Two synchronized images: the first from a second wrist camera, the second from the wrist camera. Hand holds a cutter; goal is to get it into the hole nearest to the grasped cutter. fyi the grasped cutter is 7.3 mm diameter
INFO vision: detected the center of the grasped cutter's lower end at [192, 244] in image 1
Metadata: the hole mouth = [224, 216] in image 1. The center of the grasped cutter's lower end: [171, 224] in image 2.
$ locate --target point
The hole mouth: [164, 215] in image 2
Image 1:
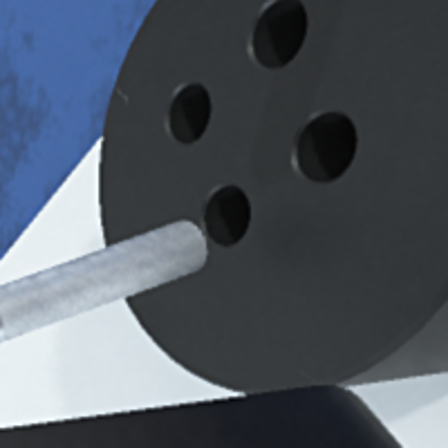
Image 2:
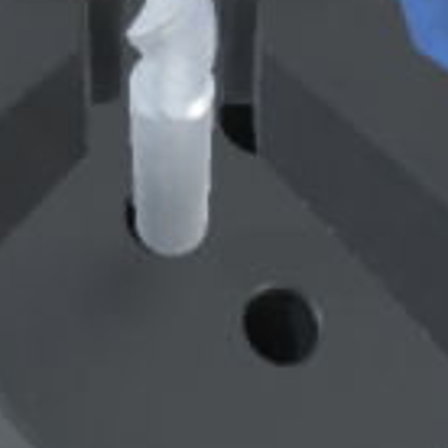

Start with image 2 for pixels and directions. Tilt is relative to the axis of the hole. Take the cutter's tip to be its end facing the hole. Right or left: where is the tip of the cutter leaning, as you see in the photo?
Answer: right
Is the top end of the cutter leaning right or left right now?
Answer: Left
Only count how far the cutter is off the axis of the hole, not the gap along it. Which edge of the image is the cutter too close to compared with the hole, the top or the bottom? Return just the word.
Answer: bottom
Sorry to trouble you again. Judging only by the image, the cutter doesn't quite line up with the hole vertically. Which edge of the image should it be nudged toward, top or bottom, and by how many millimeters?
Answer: Top, 5.0 mm
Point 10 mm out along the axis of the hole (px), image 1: [169, 219]
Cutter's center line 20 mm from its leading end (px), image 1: [67, 290]
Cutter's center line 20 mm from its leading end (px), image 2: [171, 143]
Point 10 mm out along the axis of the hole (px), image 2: [188, 179]
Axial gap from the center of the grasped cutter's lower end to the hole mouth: 9.4 mm
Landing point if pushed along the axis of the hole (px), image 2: [148, 257]
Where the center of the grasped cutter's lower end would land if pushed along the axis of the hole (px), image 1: [245, 240]
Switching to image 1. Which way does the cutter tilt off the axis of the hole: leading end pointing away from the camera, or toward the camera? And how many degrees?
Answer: 6° toward
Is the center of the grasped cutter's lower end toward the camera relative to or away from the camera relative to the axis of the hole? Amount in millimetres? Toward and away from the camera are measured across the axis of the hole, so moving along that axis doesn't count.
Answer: 3.9 mm toward
